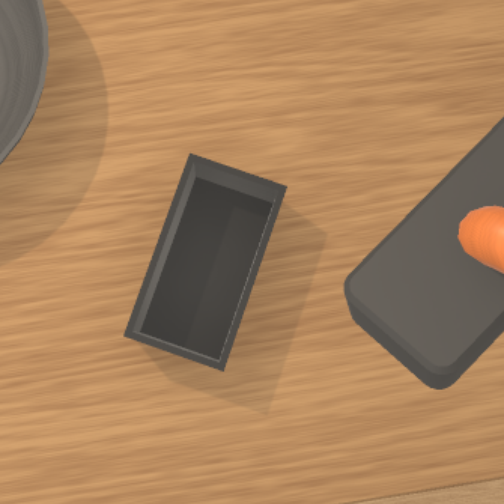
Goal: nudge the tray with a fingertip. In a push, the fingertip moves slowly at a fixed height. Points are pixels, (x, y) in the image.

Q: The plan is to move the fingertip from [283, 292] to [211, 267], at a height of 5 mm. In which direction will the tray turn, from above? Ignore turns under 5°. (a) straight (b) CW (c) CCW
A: a
